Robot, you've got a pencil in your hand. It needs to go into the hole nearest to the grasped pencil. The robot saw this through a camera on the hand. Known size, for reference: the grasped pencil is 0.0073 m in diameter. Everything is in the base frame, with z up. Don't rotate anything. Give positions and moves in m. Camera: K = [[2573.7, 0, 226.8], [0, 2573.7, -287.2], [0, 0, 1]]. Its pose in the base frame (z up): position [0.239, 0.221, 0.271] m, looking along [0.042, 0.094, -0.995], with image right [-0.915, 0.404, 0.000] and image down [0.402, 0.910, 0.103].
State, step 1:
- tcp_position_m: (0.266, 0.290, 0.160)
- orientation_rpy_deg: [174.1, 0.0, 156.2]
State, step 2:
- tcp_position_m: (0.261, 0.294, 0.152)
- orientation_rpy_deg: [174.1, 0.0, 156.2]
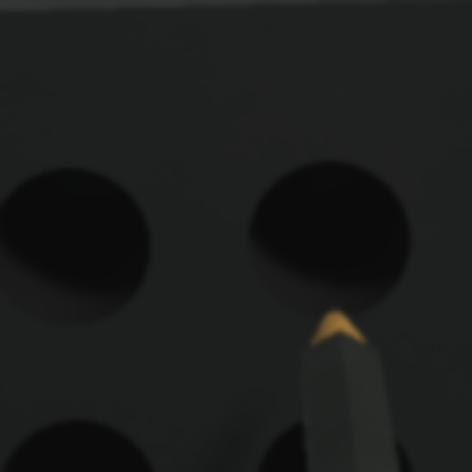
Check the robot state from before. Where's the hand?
(0.261, 0.294, 0.152)

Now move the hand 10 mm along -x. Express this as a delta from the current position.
(-0.010, 0.000, 0.000)
